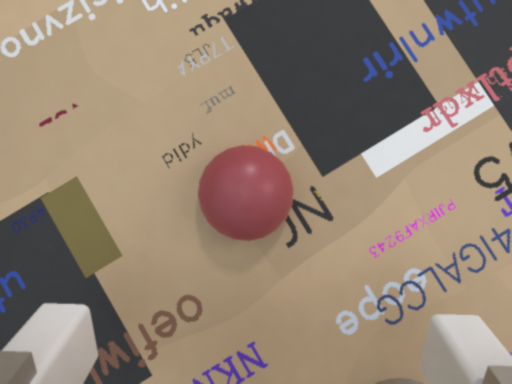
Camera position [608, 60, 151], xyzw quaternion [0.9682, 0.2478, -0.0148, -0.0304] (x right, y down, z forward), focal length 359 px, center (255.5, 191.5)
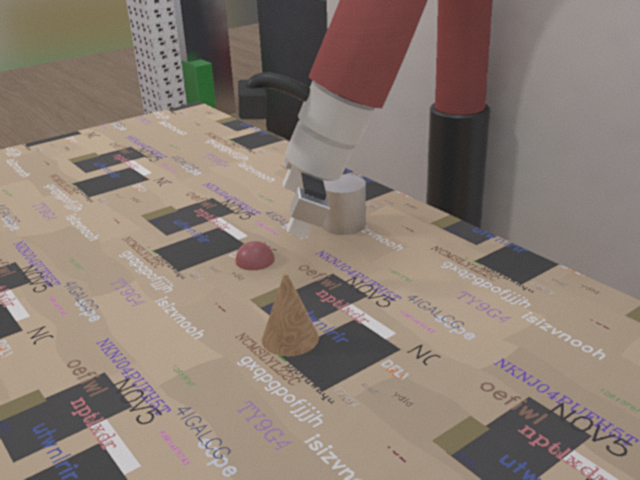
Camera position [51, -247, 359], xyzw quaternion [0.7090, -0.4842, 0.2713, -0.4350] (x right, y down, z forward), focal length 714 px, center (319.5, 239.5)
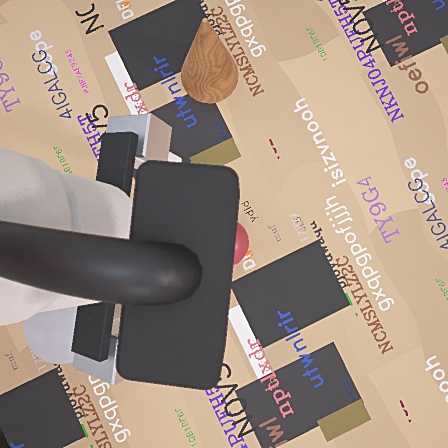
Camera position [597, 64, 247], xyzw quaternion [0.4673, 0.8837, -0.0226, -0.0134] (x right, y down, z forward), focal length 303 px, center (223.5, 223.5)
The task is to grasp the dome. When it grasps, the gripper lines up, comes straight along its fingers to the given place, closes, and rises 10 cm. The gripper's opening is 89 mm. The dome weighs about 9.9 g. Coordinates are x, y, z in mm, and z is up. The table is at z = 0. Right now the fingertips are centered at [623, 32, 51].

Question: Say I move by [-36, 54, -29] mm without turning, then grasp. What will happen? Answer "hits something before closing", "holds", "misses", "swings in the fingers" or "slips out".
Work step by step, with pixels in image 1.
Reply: Open fingertips: [122, 123] and [365, 128]
Their height above the table: 22 mm
Way in: clear.
Between the pads: nothing. They close 3 mm to the side of it.
Answer: misses

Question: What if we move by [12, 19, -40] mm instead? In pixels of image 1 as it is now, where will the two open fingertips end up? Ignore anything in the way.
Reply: [194, 267] and [425, 273]

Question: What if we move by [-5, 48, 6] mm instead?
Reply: [158, 166] and [497, 173]
